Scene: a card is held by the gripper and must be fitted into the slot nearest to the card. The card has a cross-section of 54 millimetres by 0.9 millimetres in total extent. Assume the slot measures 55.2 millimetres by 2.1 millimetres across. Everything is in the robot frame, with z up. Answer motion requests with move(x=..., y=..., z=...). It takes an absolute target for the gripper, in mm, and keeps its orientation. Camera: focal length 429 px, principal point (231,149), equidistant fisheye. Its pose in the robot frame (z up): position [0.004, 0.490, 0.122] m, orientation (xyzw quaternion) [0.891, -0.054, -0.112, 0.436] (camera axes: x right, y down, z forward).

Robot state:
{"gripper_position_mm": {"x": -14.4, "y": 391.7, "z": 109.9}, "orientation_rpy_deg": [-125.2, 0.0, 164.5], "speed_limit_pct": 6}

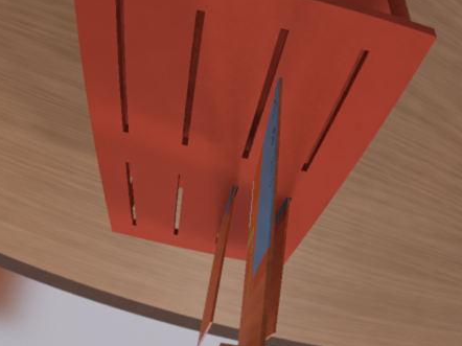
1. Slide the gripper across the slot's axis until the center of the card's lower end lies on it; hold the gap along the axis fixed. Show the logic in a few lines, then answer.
Now at {"x": -14.4, "y": 391.7, "z": 109.9}
Move by {"x": -2.2, "y": 0.8, "z": 0.0}
x: -14.4 - 2.2 = -16.6
y: 391.7 + 0.8 = 392.5
z: 109.9 + 0.0 = 109.9
So: move(x=-16.6, y=392.5, z=109.9)
